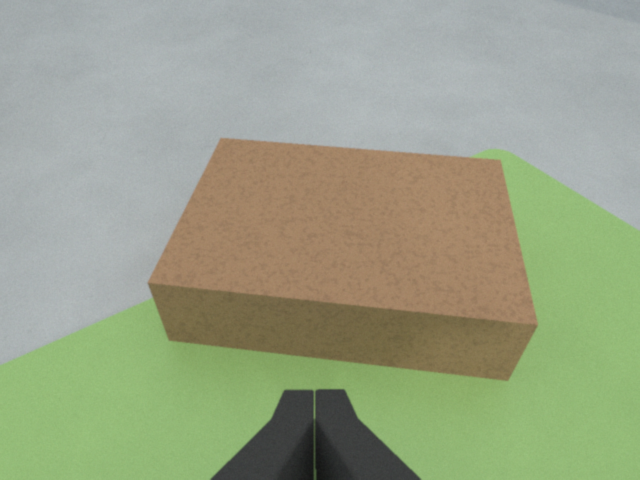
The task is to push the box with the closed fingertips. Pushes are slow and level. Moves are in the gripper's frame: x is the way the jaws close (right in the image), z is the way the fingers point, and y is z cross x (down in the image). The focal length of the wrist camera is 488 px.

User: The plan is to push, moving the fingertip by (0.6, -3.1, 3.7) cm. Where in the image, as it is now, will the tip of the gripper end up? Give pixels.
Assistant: (332, 290)

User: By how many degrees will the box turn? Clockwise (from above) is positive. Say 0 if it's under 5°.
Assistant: 0
